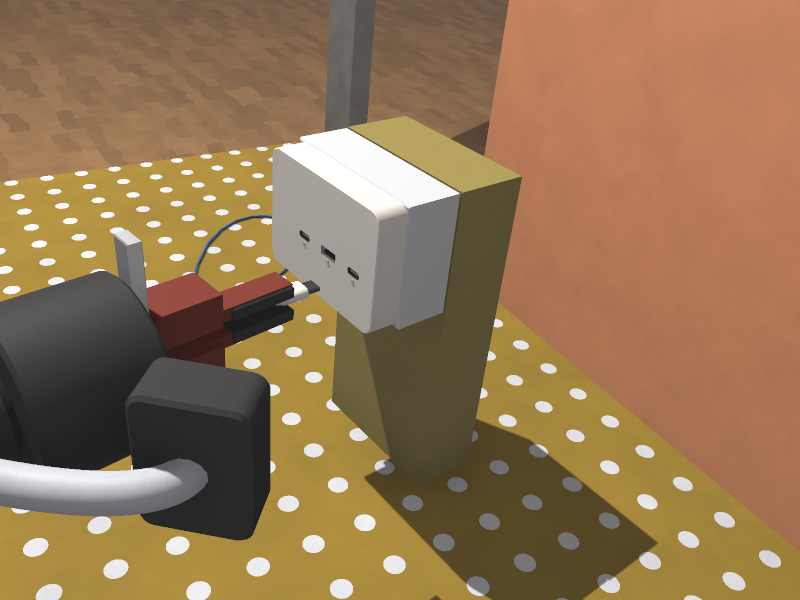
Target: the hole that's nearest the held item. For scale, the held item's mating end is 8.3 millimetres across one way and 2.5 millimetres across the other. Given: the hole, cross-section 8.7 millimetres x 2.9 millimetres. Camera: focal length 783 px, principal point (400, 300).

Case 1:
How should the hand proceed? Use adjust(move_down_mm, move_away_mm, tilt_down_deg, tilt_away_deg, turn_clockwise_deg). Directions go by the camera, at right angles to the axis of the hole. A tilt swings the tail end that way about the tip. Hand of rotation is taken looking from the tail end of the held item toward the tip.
adjust(0.0, 0.0, 0, 0, 0)
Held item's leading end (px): (315, 285)
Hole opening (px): (353, 273)
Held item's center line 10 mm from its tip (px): (297, 291)
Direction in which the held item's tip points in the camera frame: [0.77, -0.28, 0.57]
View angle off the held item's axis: 61°

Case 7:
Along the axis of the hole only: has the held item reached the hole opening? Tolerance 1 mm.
No
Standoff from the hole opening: 21.4 mm
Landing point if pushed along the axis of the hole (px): (353, 273)
